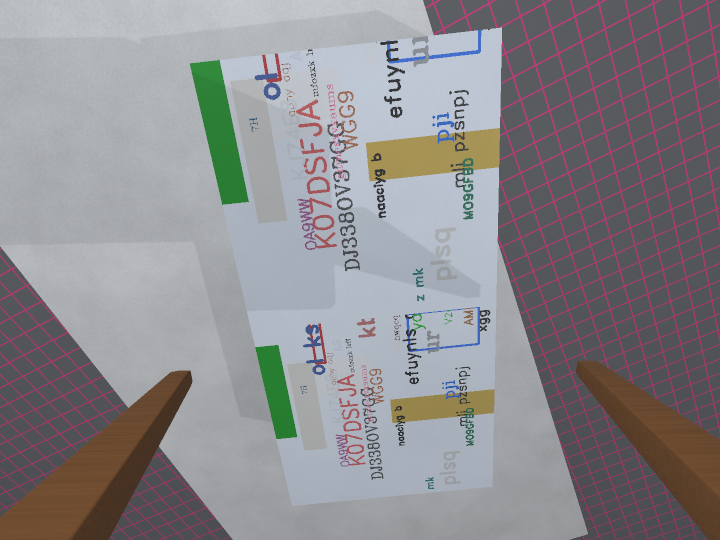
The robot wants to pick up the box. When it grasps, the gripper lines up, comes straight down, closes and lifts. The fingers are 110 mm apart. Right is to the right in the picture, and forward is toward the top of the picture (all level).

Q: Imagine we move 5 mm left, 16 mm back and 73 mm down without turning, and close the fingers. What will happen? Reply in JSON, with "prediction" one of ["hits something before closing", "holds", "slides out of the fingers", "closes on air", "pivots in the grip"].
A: {"prediction": "holds"}

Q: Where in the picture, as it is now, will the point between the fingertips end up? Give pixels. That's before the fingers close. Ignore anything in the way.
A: (362, 306)

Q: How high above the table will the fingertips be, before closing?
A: 9 mm
